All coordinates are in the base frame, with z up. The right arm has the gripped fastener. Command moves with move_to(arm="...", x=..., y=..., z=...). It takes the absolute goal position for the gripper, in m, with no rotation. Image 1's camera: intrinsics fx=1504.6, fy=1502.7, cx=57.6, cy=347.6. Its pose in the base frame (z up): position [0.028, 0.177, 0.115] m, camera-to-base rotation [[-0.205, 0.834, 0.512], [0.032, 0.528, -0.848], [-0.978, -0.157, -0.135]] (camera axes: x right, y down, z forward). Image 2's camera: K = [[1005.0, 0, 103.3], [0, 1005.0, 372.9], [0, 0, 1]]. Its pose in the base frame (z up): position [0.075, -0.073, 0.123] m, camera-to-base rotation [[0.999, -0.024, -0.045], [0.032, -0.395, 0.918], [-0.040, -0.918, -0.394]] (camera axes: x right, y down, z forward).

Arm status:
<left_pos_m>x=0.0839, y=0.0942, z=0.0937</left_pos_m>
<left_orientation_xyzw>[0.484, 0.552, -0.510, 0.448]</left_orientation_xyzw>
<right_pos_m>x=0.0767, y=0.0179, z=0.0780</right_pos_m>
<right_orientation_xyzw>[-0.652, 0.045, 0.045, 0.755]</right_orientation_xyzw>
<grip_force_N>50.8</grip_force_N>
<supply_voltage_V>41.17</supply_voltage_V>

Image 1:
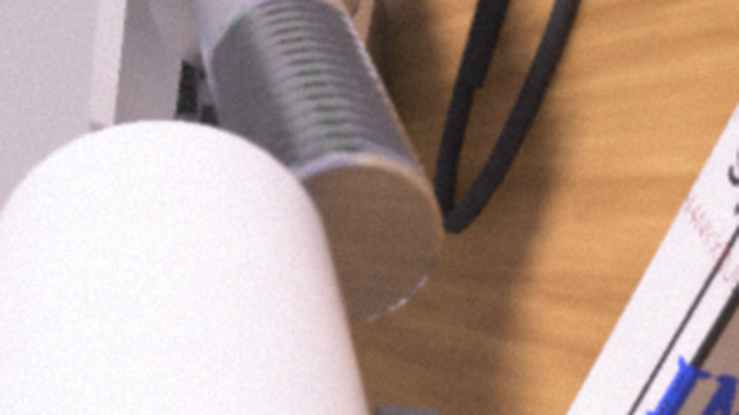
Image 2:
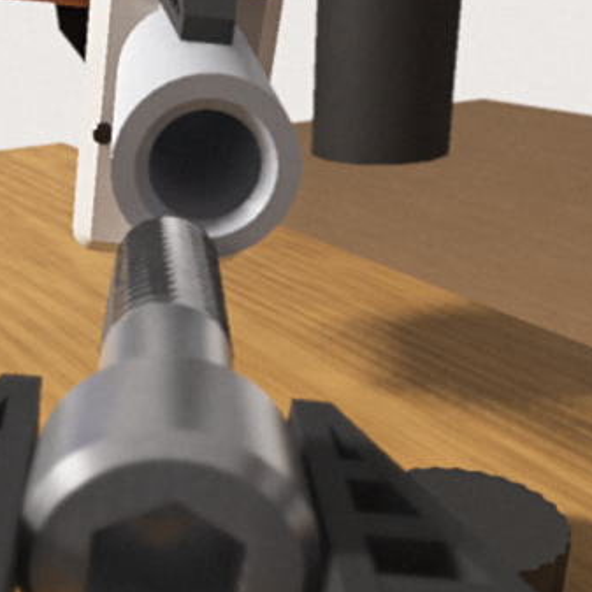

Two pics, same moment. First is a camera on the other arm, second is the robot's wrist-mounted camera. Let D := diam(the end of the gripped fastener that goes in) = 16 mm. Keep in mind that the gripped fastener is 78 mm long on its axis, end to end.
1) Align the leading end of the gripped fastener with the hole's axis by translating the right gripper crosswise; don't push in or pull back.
move_to(arm="right", x=0.0826, y=0.0168, z=0.0920)
